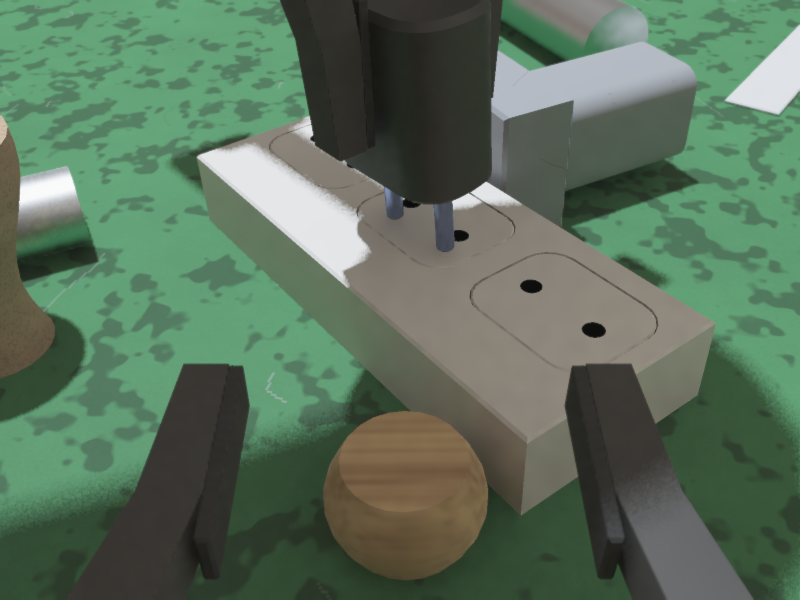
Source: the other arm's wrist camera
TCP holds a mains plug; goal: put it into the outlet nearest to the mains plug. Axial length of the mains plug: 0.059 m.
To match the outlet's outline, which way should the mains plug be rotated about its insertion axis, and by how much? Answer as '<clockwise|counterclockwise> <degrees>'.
clockwise 2.4
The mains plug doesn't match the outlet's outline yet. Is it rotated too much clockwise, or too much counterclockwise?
It's rotated too much counterclockwise.
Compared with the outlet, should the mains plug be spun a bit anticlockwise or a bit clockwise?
clockwise
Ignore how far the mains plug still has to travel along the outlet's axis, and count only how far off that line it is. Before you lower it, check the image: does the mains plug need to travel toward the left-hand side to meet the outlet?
No
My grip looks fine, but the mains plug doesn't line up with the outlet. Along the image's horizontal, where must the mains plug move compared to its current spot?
To the right of it.
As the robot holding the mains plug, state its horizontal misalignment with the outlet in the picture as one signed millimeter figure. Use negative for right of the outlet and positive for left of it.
+4 mm
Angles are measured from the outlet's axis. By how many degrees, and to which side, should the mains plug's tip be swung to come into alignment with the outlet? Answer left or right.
2.4 degrees, left
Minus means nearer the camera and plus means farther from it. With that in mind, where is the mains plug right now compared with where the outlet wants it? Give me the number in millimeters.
-6 mm
